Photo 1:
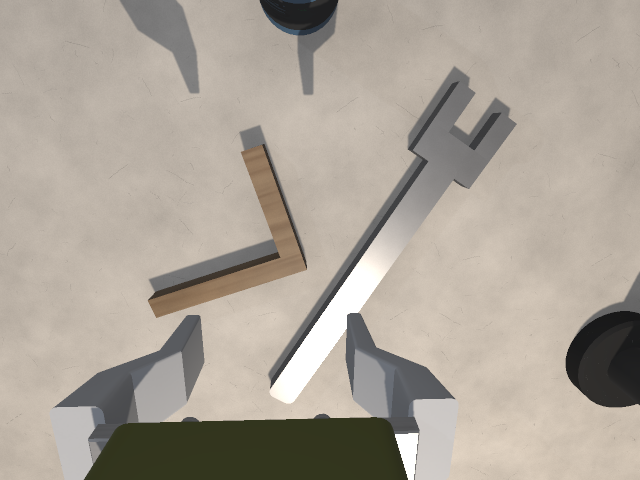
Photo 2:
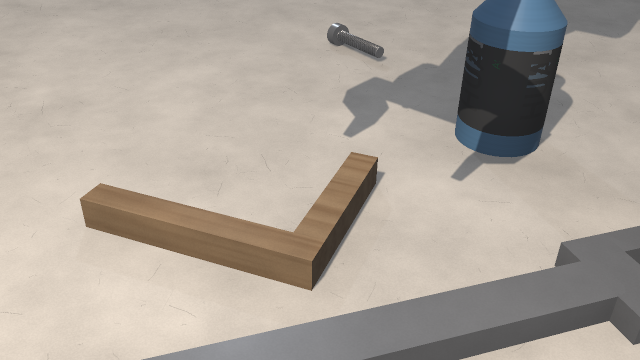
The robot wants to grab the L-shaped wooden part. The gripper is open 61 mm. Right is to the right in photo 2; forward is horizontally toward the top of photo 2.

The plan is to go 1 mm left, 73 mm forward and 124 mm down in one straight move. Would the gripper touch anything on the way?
No
